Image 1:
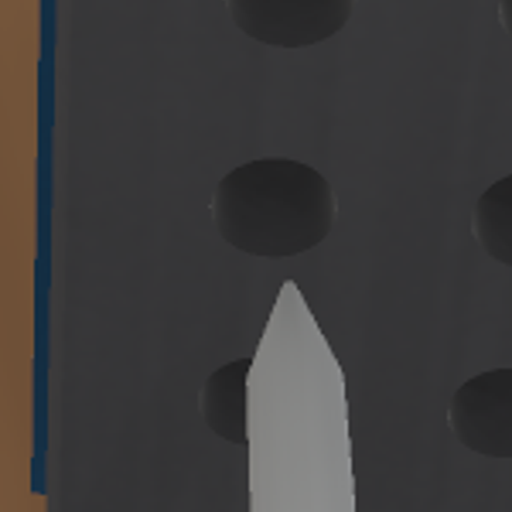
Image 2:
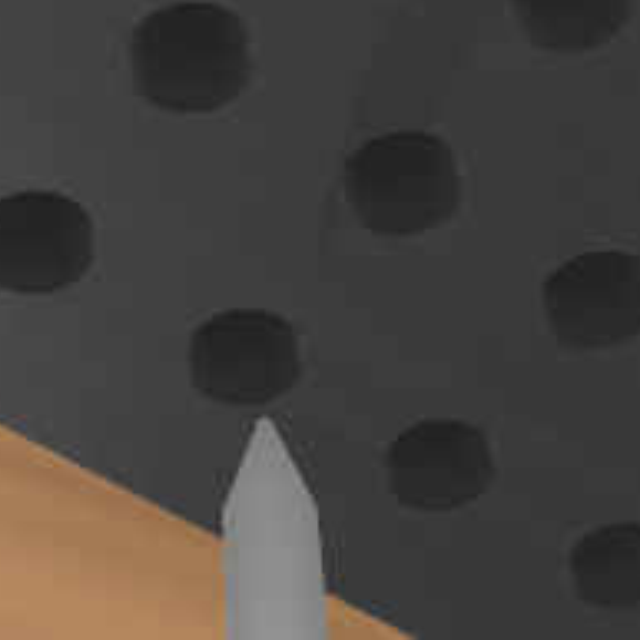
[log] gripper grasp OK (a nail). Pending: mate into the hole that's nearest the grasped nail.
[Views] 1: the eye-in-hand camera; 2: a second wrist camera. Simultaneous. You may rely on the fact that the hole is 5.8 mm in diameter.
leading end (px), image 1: (289, 287)
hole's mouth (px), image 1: (273, 208)
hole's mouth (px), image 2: (244, 358)
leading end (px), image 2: (264, 422)
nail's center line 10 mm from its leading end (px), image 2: (274, 586)
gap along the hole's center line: 0.47 cm
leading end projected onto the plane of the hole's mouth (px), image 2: (254, 351)
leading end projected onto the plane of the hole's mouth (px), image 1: (286, 212)
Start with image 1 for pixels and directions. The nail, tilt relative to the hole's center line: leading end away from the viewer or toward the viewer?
away
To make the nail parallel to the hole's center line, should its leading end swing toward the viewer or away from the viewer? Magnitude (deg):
toward, 4°
